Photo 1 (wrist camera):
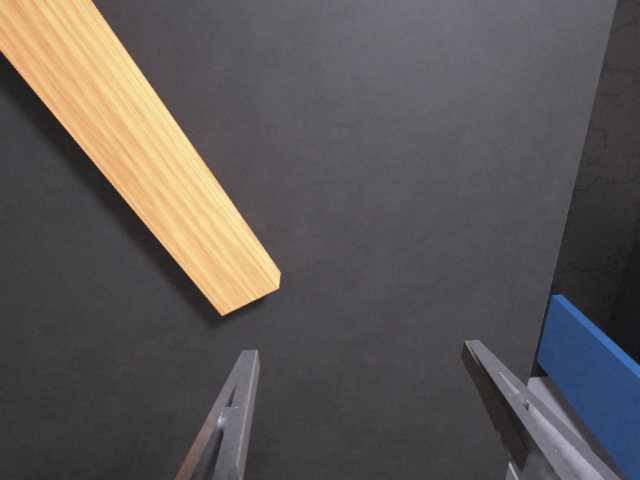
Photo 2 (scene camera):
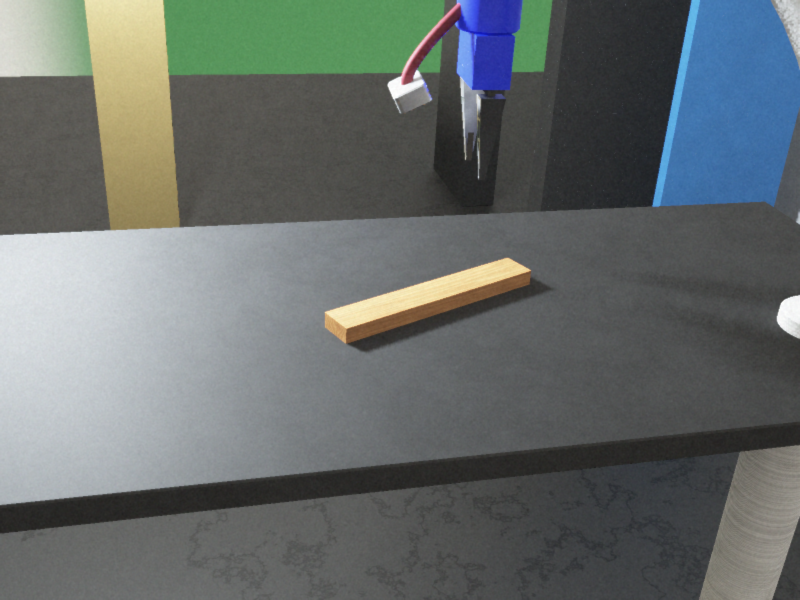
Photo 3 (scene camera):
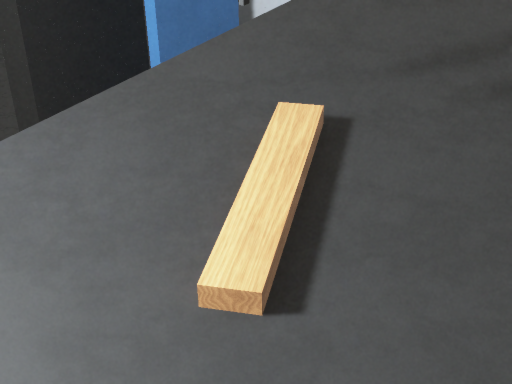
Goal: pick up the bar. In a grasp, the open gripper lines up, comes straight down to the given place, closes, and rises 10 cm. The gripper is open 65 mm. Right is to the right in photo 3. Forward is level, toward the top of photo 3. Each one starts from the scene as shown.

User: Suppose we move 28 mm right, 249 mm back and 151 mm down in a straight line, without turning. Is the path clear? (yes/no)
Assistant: no

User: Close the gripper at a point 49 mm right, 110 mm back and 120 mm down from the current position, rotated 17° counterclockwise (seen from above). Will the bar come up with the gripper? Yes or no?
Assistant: Yes

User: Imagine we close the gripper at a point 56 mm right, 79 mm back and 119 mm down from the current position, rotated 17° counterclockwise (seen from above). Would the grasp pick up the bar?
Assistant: Yes

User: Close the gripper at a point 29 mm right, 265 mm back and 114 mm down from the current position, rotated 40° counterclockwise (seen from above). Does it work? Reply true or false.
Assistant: false

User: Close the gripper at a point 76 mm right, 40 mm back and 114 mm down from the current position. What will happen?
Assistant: A finger hits the bar on the way in.

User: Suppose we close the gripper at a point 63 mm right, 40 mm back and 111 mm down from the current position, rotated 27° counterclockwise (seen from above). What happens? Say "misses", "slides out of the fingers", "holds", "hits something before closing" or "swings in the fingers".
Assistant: holds

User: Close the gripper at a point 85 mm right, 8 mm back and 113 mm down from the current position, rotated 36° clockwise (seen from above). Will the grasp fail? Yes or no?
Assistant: Yes

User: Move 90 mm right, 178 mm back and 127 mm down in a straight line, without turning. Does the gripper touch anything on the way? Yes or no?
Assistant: Yes

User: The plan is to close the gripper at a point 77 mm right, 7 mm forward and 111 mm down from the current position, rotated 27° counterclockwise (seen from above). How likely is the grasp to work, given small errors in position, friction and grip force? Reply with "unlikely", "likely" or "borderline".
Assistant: borderline
